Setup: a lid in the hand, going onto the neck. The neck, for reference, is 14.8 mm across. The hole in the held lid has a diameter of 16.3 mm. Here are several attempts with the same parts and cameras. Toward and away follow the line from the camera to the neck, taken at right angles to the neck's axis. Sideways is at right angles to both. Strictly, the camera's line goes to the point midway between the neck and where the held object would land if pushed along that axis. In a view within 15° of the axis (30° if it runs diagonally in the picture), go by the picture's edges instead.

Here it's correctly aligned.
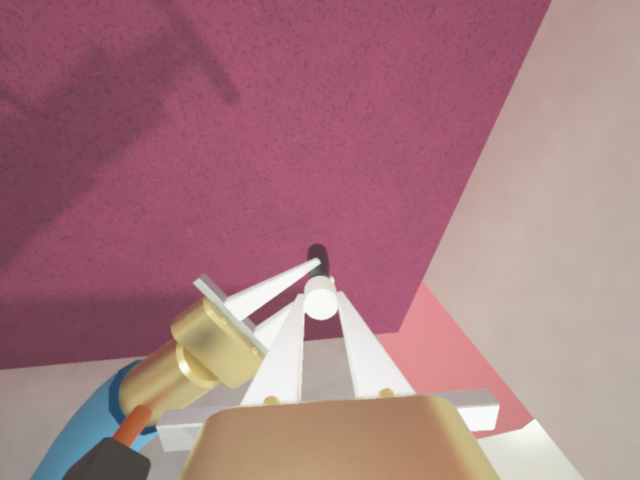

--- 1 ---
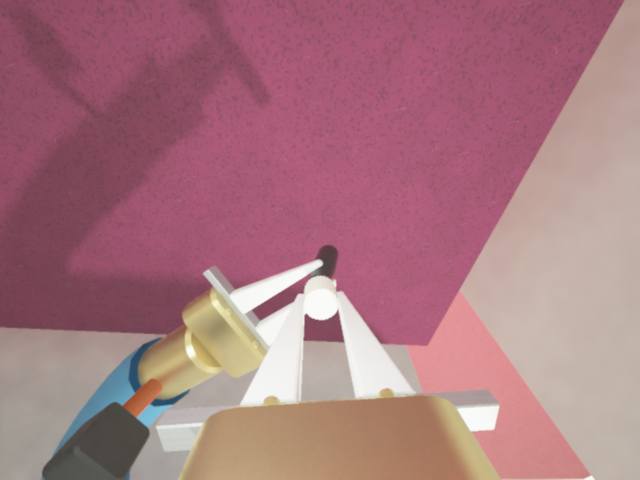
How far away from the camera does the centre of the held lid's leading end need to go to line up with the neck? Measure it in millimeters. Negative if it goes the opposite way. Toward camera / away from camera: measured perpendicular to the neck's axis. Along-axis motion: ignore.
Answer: 0.7
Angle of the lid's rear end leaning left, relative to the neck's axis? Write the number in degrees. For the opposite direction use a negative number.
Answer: -10
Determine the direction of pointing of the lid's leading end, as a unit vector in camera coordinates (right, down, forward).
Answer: [-0.03, -0.29, 0.96]

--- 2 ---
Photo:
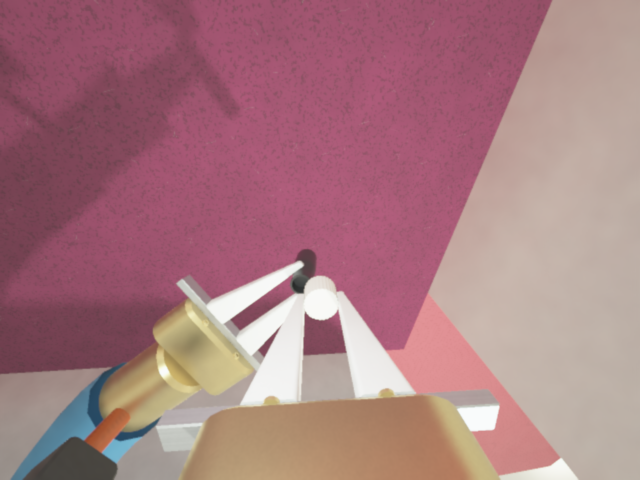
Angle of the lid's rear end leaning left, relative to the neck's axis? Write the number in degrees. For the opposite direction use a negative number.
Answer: -3
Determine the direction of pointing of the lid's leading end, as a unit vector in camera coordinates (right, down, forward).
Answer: [-0.03, -0.29, 0.96]

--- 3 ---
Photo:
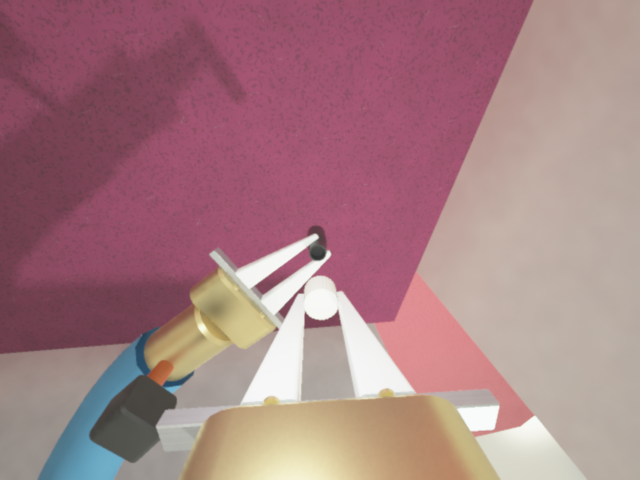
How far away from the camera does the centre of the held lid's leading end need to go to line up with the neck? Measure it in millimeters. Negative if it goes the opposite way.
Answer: -10.0
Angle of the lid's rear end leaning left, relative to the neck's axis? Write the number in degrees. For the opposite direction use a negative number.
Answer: 0
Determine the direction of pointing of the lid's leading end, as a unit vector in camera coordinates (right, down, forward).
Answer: [-0.03, -0.29, 0.96]

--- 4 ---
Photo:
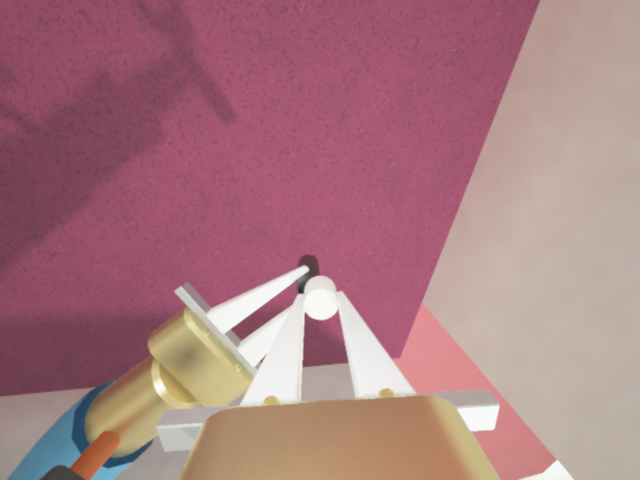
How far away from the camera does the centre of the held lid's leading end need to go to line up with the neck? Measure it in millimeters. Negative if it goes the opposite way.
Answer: 0.5
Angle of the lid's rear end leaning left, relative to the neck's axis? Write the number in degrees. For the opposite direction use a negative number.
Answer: 0
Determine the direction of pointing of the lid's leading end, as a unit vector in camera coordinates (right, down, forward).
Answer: [-0.03, -0.29, 0.96]

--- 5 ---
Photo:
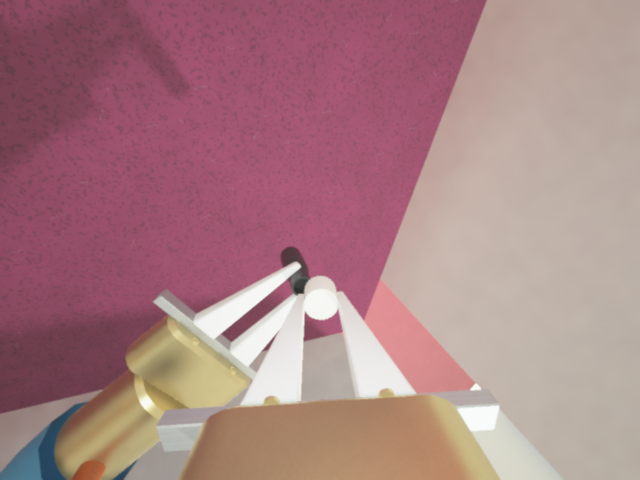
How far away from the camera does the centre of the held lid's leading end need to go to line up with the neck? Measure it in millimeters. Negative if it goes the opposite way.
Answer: -4.9
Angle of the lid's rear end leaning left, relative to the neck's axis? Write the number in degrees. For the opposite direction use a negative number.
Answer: 11
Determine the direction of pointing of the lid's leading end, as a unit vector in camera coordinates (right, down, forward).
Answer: [-0.03, -0.29, 0.96]

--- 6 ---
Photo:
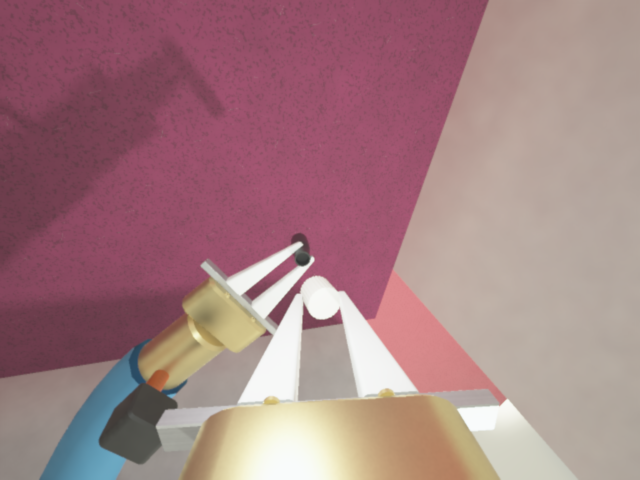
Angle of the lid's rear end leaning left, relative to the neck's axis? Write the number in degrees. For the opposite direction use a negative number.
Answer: -11
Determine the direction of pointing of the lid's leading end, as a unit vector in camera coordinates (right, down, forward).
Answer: [-0.32, -0.23, 0.92]

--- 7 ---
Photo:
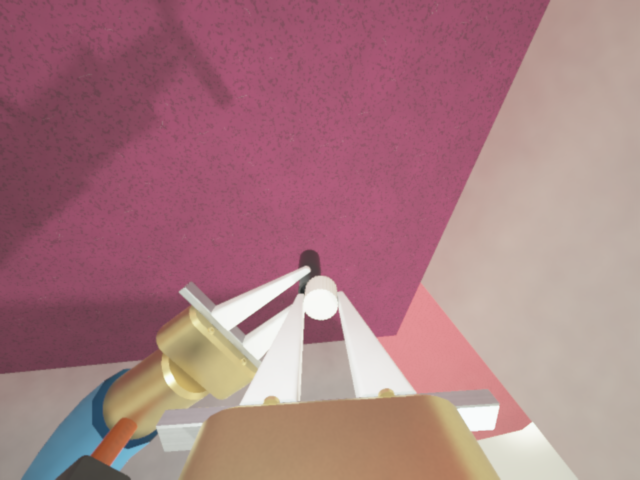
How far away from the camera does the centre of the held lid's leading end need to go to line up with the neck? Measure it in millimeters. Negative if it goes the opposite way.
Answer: 3.5
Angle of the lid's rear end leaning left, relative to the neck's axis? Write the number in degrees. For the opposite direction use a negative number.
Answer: 3
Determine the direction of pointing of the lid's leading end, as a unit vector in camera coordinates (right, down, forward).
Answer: [0.03, -0.30, 0.95]
